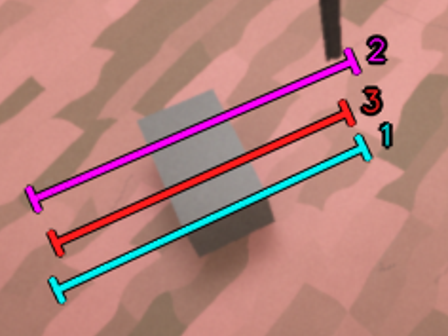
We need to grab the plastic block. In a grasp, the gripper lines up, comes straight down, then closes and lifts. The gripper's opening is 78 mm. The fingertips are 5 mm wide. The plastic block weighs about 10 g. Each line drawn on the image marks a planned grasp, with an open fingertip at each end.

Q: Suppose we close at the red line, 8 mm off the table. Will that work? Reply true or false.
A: true
